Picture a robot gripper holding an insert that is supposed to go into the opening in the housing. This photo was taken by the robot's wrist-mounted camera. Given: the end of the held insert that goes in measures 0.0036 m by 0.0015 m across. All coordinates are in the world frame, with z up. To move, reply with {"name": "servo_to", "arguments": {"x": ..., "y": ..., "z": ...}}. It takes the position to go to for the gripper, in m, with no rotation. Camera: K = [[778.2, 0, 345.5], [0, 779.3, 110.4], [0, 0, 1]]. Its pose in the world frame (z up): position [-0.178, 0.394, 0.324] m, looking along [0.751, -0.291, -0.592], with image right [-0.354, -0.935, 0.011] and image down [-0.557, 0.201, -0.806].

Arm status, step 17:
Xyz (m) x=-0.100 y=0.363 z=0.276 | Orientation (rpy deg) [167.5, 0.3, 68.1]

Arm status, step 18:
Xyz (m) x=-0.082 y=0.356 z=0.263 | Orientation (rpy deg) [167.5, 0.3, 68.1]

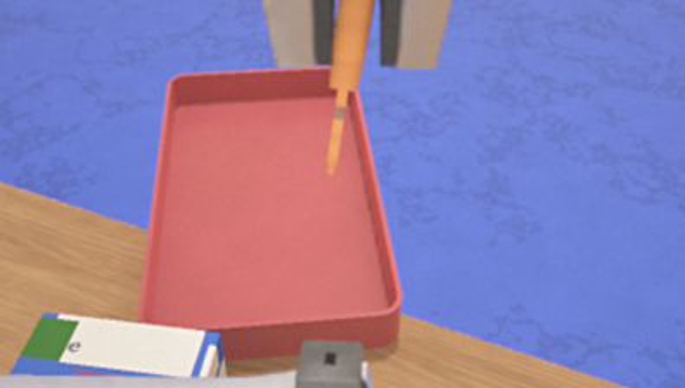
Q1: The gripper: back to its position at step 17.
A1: {"name": "servo_to", "arguments": {"x": -0.100, "y": 0.363, "z": 0.276}}
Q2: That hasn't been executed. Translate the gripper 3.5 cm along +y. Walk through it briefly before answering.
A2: Now at x=-0.082 y=0.356 z=0.263
Move by x=0.000 y=0.035 z=0.000
x: -0.082 + 0.000 = -0.082
y: 0.356 + 0.035 = 0.391
z: 0.263 + 0.000 = 0.263
=> {"name": "servo_to", "arguments": {"x": -0.082, "y": 0.391, "z": 0.263}}
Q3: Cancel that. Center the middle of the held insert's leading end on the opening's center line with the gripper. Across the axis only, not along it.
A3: {"name": "servo_to", "arguments": {"x": -0.084, "y": 0.356, "z": 0.264}}
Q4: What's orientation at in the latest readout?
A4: [167.5, 0.3, 68.1]
